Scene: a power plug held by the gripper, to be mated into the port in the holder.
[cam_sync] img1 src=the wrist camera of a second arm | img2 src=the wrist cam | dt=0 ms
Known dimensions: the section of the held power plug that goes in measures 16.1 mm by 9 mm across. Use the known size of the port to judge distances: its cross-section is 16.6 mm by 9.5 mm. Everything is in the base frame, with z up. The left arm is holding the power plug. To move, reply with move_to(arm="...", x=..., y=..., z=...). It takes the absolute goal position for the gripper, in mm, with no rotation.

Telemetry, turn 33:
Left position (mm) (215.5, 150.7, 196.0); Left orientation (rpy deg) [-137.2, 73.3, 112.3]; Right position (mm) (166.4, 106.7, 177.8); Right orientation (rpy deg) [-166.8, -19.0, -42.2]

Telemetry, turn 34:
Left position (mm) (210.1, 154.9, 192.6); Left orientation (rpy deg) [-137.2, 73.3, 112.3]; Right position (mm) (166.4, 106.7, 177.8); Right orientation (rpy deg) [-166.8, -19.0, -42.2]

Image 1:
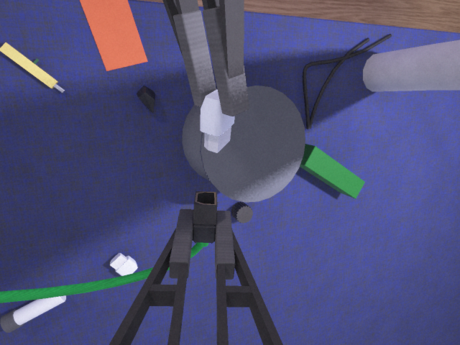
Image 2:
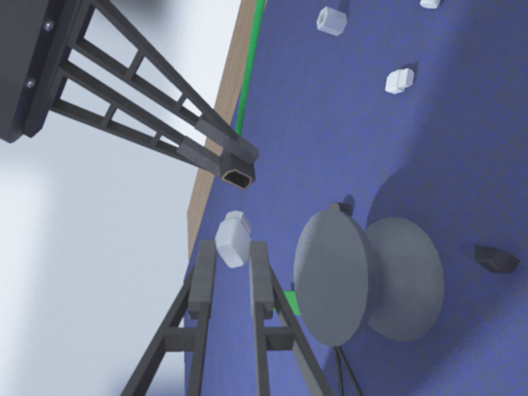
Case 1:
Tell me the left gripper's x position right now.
210.1 mm
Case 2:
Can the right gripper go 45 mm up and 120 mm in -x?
move_to(arm="right", x=46.4, y=106.7, z=222.8)
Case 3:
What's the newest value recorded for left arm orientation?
[-137.2, 73.3, 112.3]
